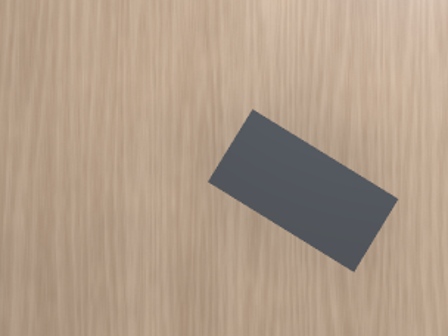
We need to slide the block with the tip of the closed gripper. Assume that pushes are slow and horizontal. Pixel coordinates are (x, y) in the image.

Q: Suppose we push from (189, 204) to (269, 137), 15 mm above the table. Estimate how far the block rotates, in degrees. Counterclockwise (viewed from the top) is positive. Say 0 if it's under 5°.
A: -38
